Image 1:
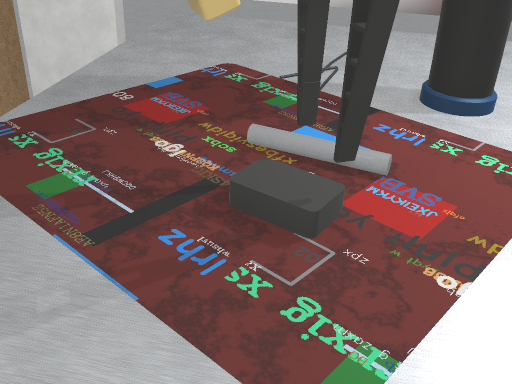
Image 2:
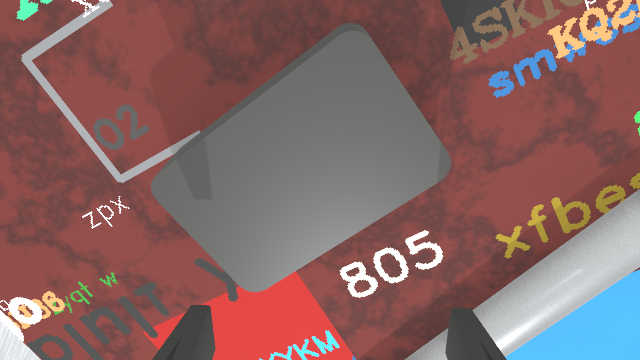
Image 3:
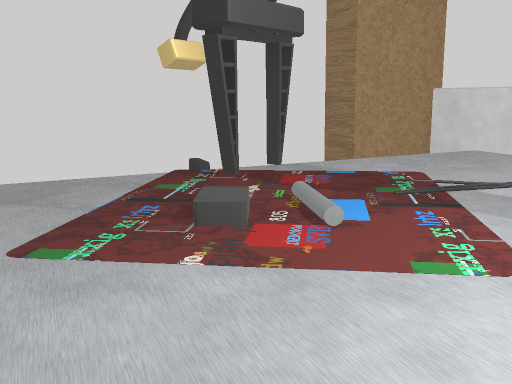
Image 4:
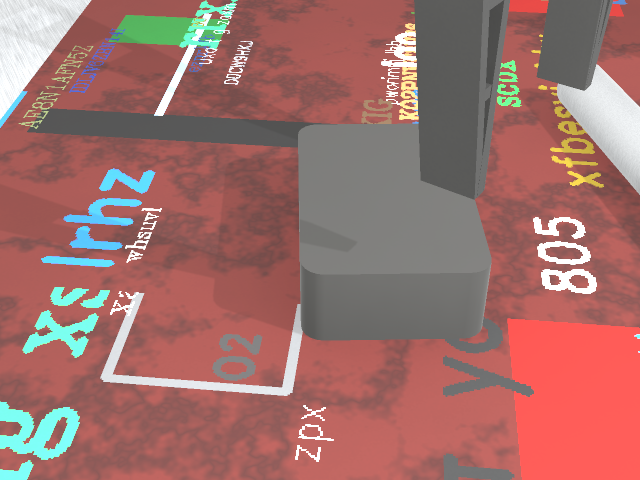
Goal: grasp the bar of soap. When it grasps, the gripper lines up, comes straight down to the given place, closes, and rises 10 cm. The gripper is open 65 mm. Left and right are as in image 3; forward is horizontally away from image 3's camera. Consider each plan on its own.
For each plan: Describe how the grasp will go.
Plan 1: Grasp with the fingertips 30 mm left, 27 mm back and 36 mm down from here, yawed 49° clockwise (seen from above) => It's held firmly, and lifts cleanly.
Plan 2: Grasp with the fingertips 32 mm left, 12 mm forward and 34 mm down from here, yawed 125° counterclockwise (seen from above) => It's held firmly, and lifts cleanly.
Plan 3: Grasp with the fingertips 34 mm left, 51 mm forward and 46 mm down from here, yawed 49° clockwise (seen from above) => It's held firmly, and lifts cleanly.
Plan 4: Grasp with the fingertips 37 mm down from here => A finger hits the bar of soap on the way in.
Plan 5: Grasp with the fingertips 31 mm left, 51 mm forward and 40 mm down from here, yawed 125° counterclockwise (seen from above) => It's held firmly, and lifts cleanly.
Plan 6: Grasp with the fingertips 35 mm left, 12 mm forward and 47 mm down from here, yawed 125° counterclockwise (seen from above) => It's held firmly, and lifts cleanly.
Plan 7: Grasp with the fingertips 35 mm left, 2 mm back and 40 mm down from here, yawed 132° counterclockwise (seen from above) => It's held firmly, and lifts cleanly.
